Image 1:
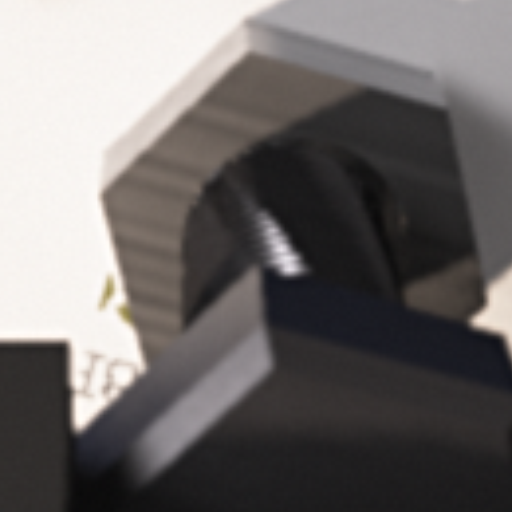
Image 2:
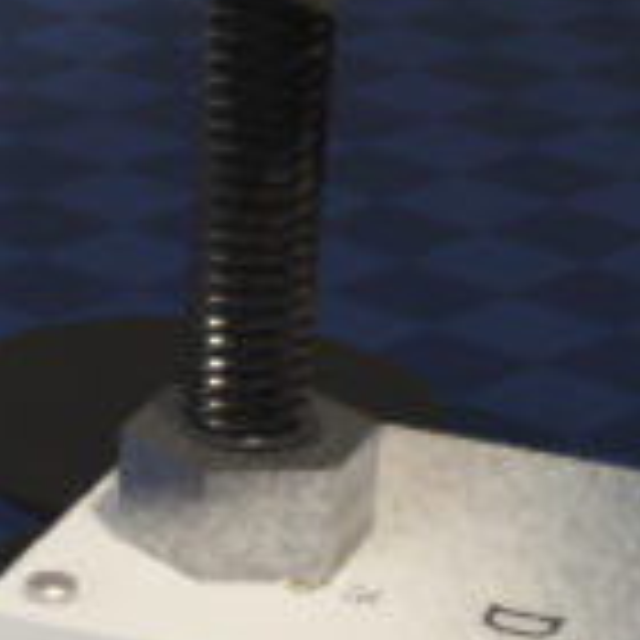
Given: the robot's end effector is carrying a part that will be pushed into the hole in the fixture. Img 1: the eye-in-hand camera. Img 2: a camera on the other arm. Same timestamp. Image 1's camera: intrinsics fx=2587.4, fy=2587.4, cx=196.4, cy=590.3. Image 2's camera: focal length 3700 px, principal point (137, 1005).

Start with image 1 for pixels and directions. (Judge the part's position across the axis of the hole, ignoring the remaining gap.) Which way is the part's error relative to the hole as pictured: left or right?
Left
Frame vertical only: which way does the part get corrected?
Toward the bottom
